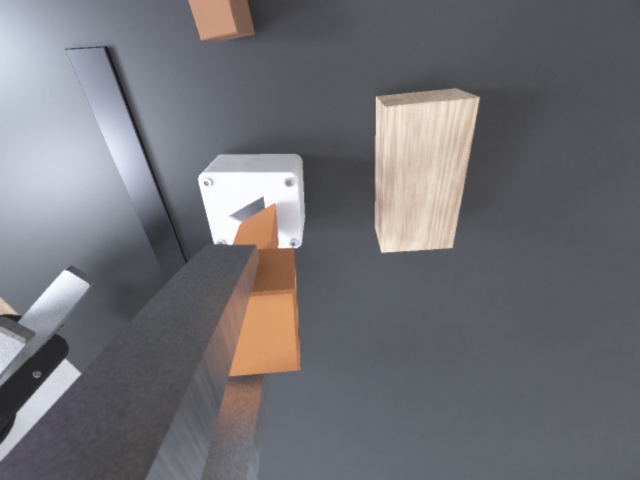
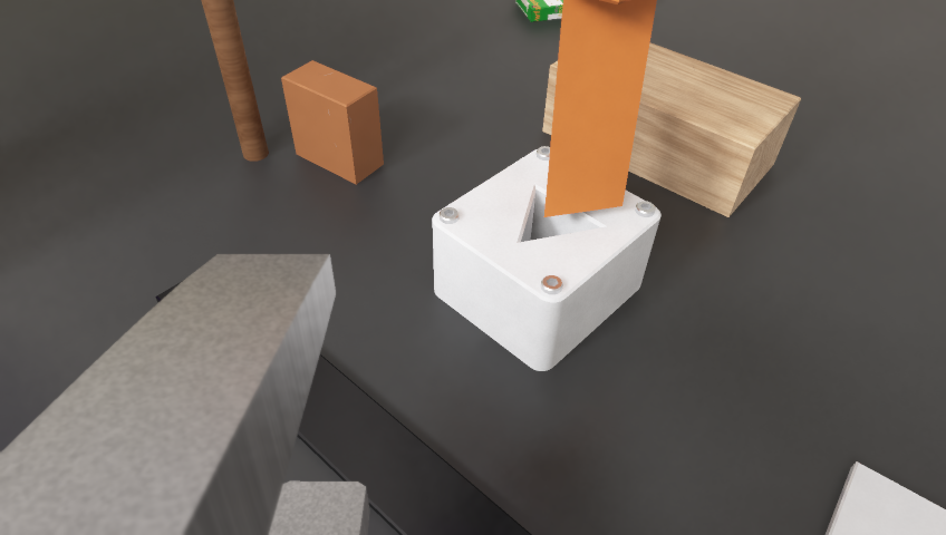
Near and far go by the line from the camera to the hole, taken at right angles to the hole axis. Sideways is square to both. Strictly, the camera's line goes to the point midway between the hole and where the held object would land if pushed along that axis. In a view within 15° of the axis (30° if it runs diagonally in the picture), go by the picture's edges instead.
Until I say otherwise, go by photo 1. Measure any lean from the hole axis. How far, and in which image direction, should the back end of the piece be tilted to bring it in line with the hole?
3° to the left

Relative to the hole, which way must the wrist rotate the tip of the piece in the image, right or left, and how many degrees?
Right, 3 degrees

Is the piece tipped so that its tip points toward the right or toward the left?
Its tip points toward the left.

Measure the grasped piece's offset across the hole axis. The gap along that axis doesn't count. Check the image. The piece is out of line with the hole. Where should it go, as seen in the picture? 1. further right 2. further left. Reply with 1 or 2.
2

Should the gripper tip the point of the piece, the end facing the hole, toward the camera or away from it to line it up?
Toward the camera

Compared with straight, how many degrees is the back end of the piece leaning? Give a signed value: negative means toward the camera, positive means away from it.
-9°
